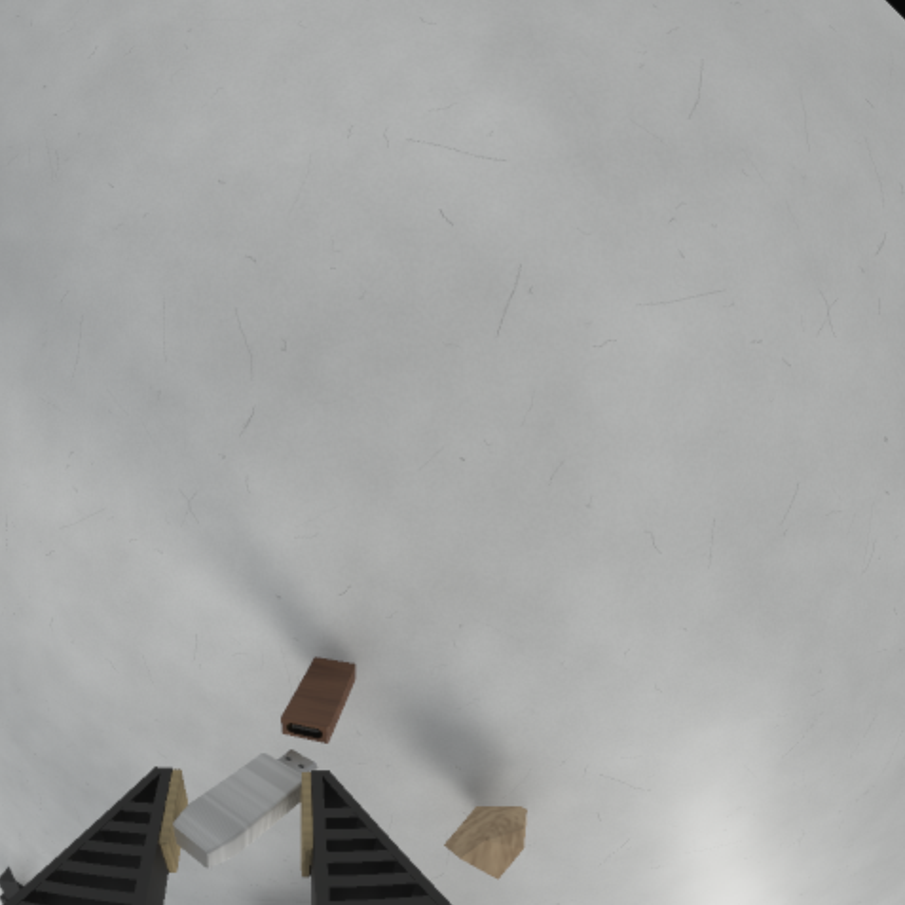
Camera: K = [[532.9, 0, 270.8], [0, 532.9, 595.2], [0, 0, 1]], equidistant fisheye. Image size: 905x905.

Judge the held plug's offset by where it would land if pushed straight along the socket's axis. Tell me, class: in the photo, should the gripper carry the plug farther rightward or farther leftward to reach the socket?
It should carry it farther leftward.

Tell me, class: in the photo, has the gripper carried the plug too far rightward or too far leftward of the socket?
It has carried it too far rightward.

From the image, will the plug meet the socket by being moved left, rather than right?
Yes

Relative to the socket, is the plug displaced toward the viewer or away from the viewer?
Away from the viewer

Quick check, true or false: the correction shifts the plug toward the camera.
True

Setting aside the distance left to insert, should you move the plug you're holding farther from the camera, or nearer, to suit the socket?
Nearer

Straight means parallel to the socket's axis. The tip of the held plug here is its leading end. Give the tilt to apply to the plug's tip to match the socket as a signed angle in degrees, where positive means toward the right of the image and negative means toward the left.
-20°

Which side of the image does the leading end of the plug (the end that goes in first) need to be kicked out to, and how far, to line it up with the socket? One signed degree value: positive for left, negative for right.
20°
